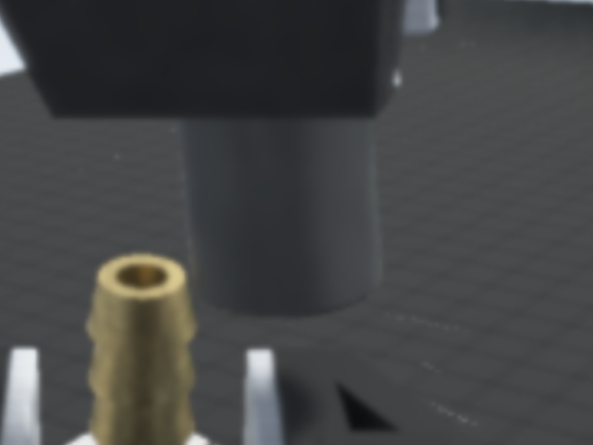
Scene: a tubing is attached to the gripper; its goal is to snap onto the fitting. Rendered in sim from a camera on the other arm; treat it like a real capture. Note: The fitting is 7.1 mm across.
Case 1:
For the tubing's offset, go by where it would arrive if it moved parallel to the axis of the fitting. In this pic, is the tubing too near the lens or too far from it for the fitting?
Too near
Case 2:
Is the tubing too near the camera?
Yes
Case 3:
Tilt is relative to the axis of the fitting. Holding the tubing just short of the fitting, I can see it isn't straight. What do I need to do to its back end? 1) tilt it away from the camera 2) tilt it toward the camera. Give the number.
2
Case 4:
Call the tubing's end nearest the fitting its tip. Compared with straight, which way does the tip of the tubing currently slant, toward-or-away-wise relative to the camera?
Toward the camera
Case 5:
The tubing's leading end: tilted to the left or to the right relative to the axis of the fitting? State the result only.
Right
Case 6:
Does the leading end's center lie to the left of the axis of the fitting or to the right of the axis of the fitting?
Right
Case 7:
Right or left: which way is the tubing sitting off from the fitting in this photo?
right
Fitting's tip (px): [141, 276]
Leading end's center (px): [287, 282]
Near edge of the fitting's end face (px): [139, 297]
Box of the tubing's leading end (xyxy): [193, 248, 382, 320]
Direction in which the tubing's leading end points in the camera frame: [0.10, 0.97, 0.20]
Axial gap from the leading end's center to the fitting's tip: 1 mm
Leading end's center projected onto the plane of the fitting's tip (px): [286, 302]
